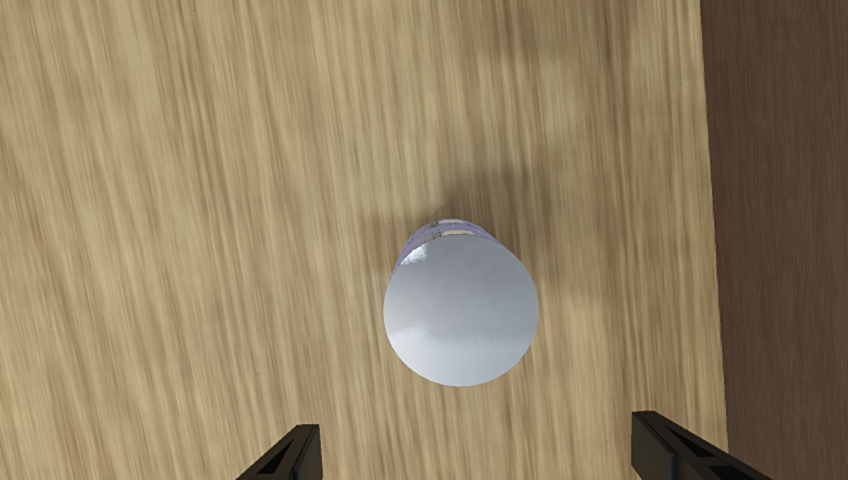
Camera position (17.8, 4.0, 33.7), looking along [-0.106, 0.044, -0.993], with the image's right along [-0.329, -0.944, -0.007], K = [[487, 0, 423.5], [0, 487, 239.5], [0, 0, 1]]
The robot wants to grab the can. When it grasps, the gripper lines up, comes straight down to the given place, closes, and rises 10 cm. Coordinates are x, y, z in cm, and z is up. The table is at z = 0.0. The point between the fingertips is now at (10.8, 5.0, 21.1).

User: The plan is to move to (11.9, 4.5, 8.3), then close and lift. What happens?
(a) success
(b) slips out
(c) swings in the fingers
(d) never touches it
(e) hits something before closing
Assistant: a

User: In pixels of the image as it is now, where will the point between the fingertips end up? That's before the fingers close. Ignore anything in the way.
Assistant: (455, 294)

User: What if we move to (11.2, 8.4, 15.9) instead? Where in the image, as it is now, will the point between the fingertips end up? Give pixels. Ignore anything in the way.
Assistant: (374, 386)

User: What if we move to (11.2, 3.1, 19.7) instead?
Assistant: (527, 384)
